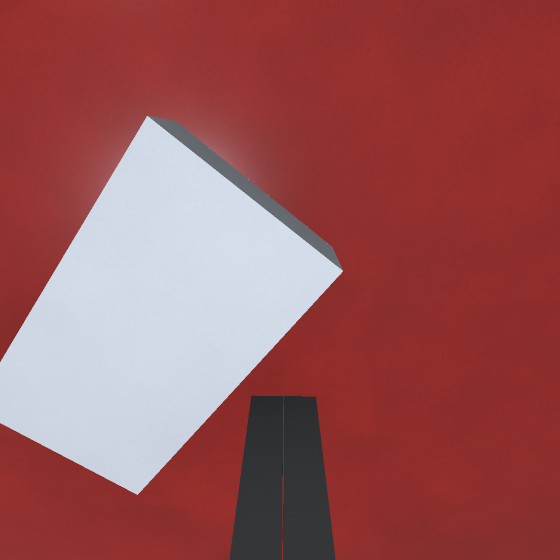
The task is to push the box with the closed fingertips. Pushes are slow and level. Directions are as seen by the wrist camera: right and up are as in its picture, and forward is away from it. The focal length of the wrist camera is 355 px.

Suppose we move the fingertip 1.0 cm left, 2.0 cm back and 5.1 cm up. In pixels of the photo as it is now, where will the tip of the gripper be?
[248, 257]

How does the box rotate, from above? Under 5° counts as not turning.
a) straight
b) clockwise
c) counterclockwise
c

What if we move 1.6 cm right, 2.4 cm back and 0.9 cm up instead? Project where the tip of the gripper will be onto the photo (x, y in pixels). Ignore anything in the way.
[345, 423]
